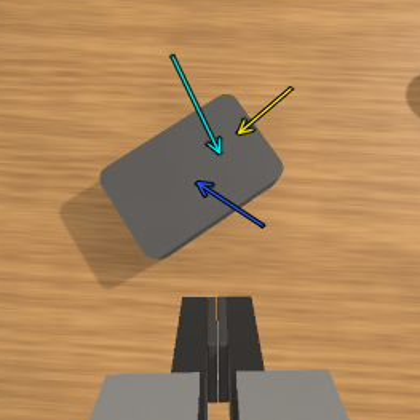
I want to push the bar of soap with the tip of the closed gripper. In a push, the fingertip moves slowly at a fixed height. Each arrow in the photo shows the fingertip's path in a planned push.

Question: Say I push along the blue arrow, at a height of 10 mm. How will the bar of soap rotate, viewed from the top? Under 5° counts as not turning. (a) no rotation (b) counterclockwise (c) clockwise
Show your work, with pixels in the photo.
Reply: The push goes from (262, 225) to (198, 183).
In the photo, it goes mostly left.
The center of mass is at (193, 177).
The push's line passes through the center of mass.
Pushing left, through the center of mass, slides it with almost no turn.
Answer: a
